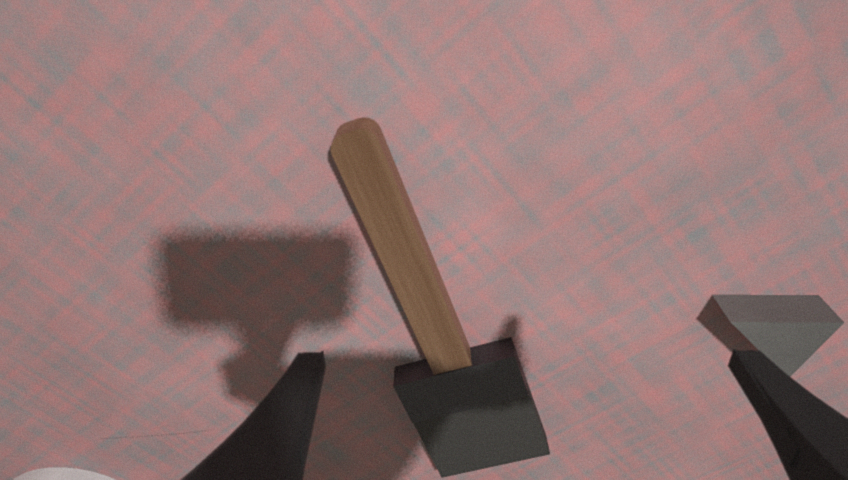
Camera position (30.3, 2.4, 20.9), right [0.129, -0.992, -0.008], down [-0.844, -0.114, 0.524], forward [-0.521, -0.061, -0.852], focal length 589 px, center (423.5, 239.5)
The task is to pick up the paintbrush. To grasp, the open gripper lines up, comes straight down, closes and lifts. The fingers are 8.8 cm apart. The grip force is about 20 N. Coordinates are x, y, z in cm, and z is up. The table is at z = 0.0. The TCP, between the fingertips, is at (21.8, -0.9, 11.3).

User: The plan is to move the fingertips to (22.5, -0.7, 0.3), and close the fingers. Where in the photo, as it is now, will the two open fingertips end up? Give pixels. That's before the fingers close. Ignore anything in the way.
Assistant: (364, 137) and (602, 135)

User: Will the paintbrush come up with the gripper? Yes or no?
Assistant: No

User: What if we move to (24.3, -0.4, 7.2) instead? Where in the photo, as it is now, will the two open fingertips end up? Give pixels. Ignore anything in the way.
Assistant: (333, 174) and (680, 171)

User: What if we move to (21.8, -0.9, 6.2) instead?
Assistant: (351, 237) and (653, 235)
